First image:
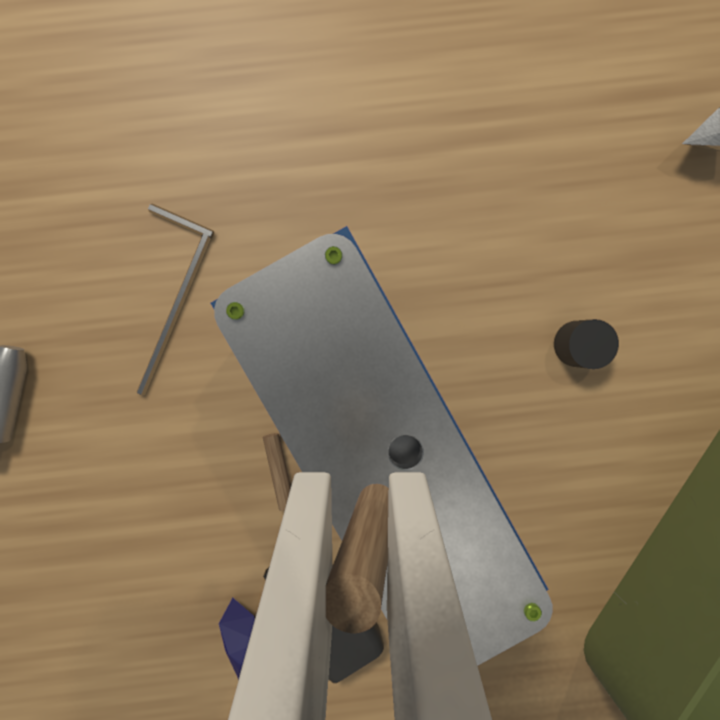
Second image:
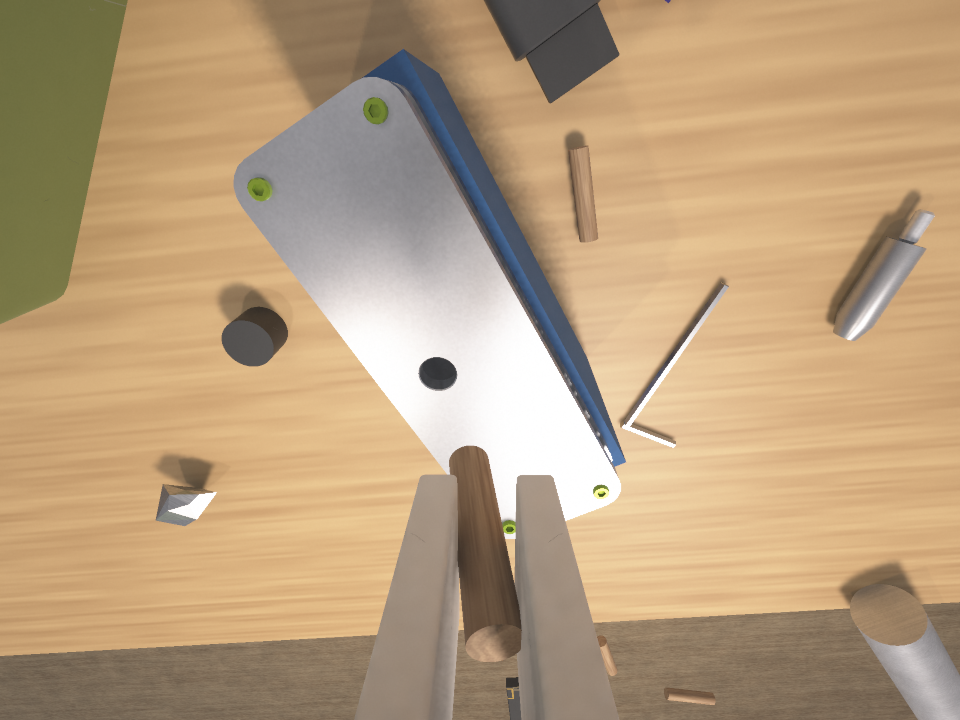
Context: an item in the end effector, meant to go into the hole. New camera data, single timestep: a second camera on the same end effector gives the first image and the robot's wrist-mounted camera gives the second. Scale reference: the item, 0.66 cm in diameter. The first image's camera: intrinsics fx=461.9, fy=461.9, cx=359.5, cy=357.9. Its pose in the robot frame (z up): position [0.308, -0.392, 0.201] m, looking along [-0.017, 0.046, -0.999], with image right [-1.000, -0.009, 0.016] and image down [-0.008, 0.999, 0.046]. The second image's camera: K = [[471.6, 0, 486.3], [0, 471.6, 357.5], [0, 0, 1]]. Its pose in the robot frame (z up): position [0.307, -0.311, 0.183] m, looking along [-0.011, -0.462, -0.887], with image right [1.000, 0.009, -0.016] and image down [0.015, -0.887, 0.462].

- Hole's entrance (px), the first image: (405, 452)
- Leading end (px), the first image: (377, 502)
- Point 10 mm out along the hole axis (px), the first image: (411, 463)
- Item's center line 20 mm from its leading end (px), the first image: (363, 556)
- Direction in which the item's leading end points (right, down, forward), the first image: [0.13, -0.05, 0.99]
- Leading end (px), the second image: (468, 461)
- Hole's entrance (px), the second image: (437, 374)
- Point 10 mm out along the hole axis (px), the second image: (432, 398)
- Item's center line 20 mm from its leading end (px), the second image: (483, 561)
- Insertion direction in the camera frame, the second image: [0.02, -0.46, 0.89]
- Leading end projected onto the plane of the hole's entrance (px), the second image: (475, 370)
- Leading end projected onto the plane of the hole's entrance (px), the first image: (370, 456)
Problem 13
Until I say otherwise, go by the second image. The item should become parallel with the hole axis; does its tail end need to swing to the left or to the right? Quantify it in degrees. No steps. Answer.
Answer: 8 degrees left
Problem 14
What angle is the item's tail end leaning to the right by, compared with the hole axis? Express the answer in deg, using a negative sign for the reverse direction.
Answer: 8
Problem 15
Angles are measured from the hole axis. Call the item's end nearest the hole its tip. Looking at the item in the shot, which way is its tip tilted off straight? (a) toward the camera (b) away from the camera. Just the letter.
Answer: b
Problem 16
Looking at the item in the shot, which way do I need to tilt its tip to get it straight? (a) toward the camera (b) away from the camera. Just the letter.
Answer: a
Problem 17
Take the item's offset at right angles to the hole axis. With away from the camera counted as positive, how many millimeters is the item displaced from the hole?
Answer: -2.3 mm
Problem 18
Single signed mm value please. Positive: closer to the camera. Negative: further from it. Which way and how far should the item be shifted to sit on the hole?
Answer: -2.3
